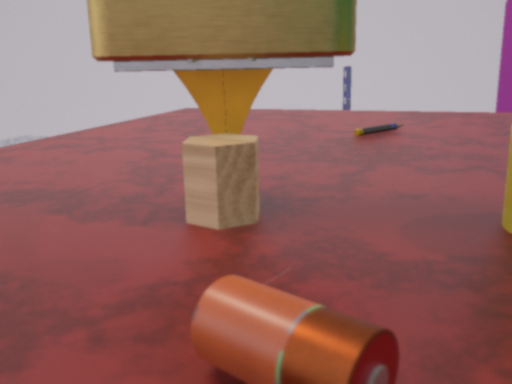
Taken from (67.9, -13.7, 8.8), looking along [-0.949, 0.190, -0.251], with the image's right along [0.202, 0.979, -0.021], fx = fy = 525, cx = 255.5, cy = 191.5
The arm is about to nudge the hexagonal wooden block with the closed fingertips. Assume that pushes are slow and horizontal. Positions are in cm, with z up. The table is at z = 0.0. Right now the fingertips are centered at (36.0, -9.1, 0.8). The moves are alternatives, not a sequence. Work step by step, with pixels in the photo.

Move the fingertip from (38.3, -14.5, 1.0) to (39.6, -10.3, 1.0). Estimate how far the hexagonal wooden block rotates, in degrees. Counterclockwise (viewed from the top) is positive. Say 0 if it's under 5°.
Center of mass: (222, 178)
Path: (140, 199) to (218, 199)
The line of the push goes through the center of mass.
That leaves almost no lever to turn it.
Answer: 0

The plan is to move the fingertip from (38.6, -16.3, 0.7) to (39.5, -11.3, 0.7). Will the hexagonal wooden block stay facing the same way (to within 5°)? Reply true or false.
Center of mass: (222, 178)
Path: (108, 208) to (199, 206)
The line of the push goes through the center of mass.
That leaves almost no lever to turn it.
Answer: true

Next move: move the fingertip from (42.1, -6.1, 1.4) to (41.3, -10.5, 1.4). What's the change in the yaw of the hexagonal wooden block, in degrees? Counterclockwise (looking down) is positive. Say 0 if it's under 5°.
Center of mass: (222, 178)
Path: (301, 199) to (217, 201)
Looking along the push, its line passes 1.6 cm left of the center of mass.
Pushing on the left turns it clockwise.
Answer: -43
